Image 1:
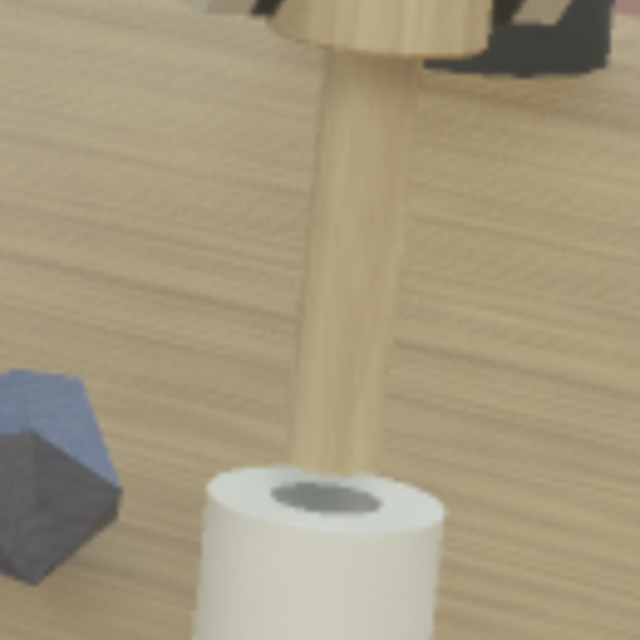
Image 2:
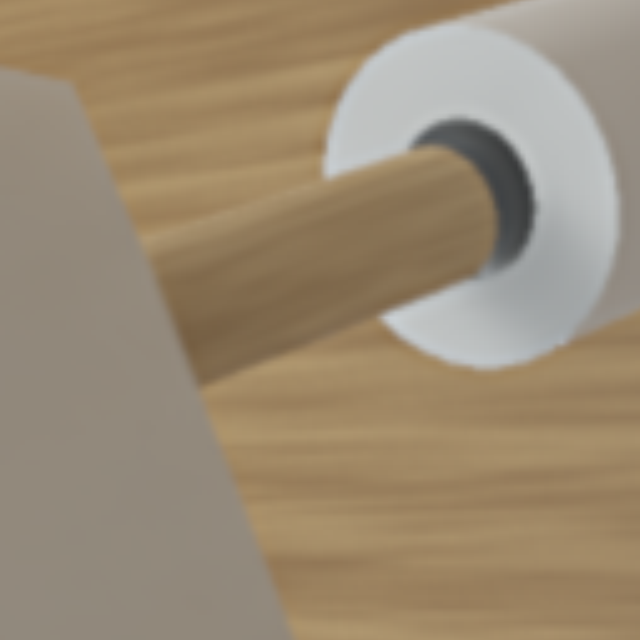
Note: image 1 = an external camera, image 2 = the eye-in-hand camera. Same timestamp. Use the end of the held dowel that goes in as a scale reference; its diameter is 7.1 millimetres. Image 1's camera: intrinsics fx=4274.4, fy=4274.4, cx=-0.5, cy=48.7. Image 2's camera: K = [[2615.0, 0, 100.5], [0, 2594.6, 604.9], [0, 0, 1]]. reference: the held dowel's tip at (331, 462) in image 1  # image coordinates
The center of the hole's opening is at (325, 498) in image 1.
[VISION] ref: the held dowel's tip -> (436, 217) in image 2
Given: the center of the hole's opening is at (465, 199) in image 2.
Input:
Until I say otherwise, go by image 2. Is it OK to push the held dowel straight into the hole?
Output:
Yes. It's lined up and straight, so guide it straight in.
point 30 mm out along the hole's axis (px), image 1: (366, 96)
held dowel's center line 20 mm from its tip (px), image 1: (359, 195)
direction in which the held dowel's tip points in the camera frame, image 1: [-0.09, 0.98, 0.17]
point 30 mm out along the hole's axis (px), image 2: (66, 349)
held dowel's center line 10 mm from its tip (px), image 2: (313, 262)
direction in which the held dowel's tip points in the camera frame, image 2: [0.66, -0.31, 0.68]
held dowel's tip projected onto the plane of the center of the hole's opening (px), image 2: (466, 205)
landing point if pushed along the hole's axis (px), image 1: (327, 498)
